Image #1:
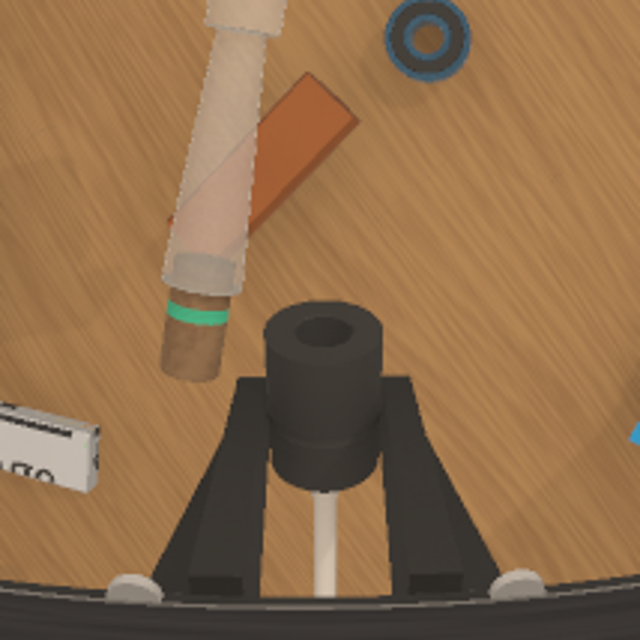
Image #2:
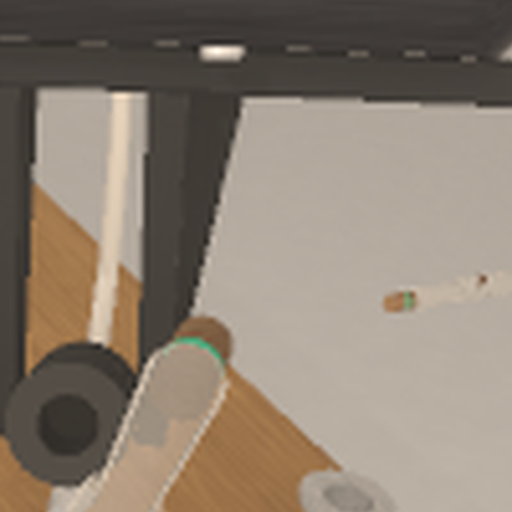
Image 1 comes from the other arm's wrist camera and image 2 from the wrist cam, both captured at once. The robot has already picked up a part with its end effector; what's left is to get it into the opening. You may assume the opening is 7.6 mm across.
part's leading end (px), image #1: (188, 371)
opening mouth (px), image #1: (323, 330)
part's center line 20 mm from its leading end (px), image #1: (212, 212)
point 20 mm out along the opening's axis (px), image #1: (321, 193)
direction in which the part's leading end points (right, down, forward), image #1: [-0.16, 0.98, 0.05]
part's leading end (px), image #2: (204, 342)
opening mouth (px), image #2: (67, 425)
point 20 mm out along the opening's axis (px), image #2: (50, 457)
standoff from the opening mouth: 1.3 mm
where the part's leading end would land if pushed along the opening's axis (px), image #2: (204, 341)
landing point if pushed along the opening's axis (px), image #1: (189, 380)

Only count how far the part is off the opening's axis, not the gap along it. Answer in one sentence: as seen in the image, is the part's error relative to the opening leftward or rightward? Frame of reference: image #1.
Its error is leftward.

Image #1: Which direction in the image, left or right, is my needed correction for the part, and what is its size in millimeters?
Right, 17.3 mm

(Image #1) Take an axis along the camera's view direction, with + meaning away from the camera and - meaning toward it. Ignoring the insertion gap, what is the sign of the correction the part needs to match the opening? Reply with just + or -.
+

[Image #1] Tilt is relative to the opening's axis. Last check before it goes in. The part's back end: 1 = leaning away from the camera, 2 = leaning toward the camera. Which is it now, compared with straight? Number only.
1

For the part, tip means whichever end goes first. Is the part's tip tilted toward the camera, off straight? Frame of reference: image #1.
Yes.
